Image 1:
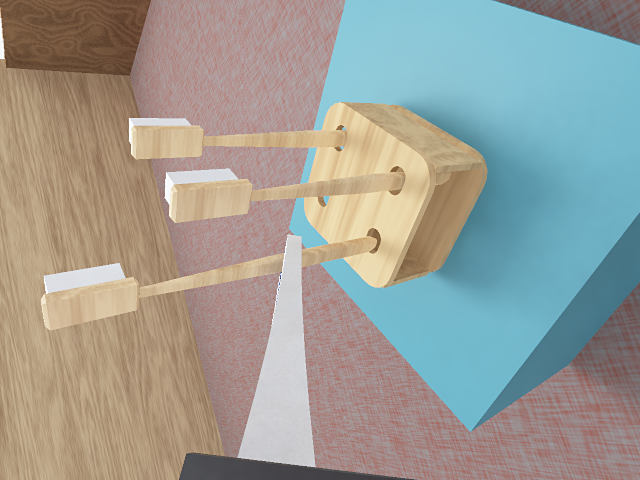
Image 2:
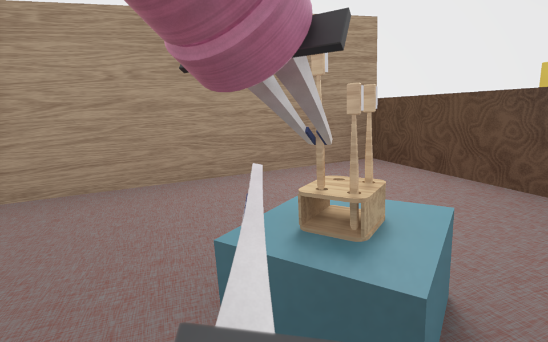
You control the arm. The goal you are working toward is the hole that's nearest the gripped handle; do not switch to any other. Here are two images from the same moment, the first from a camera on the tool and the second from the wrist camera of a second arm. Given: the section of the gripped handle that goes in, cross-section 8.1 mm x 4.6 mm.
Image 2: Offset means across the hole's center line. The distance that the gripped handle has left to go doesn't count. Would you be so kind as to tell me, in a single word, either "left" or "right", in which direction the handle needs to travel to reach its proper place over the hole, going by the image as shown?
right
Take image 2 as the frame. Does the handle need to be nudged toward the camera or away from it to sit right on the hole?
Away from it
